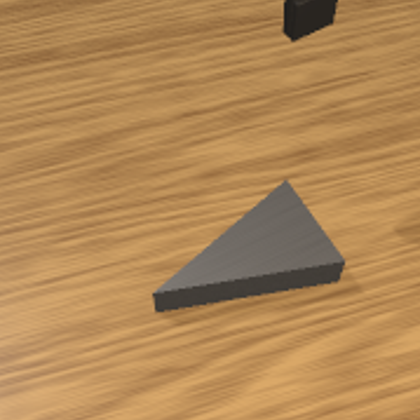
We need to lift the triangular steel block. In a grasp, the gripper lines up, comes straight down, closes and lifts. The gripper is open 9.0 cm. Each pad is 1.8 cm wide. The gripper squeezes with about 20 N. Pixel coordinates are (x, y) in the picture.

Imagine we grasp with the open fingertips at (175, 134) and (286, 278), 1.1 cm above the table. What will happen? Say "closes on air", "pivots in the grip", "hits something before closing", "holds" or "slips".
hits something before closing
